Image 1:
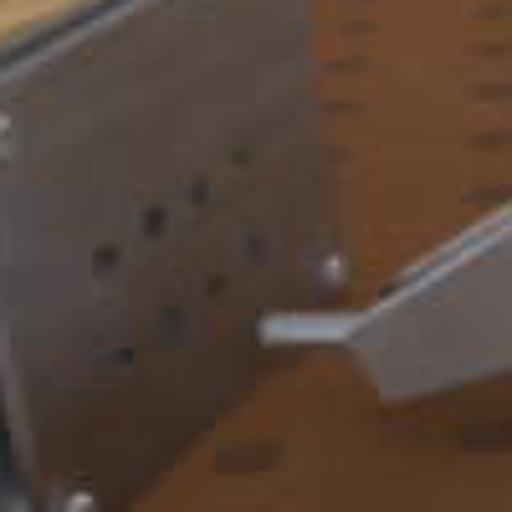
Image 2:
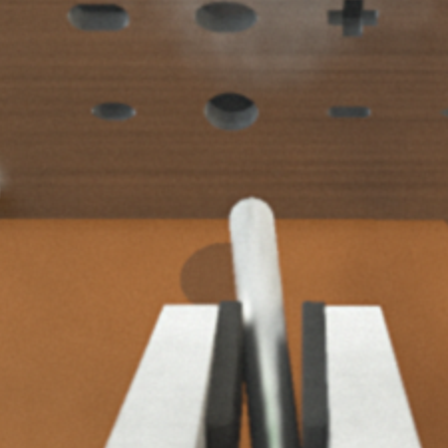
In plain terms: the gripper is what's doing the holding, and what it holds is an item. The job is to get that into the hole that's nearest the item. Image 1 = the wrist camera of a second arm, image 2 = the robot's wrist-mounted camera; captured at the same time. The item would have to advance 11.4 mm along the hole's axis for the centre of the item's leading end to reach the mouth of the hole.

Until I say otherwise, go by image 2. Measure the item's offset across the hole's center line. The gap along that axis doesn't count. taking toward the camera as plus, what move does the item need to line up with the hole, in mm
+2 mm
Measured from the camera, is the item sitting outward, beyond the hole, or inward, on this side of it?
Outward
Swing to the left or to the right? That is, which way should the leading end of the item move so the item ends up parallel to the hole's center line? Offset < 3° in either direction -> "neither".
Right
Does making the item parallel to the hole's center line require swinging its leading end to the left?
No
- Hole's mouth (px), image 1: (173, 321)
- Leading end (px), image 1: (260, 333)
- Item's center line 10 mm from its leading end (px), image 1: (333, 333)
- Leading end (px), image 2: (249, 204)
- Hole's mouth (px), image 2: (231, 111)
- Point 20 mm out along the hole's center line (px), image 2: (222, 255)
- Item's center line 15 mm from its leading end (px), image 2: (262, 321)
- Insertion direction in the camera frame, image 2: [0.01, -0.74, 0.67]
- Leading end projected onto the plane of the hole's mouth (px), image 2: (252, 126)
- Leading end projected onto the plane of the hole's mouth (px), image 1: (184, 330)
